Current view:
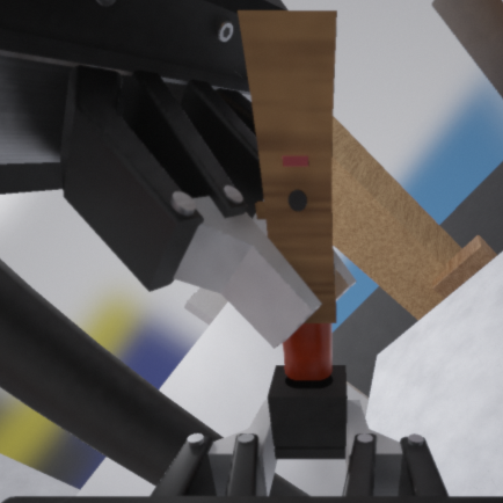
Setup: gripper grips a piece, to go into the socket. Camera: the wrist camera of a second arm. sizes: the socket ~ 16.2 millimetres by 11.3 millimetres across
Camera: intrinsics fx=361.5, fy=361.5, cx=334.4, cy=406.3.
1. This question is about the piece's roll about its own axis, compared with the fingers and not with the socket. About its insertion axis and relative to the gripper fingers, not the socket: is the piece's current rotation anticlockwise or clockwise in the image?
anticlockwise
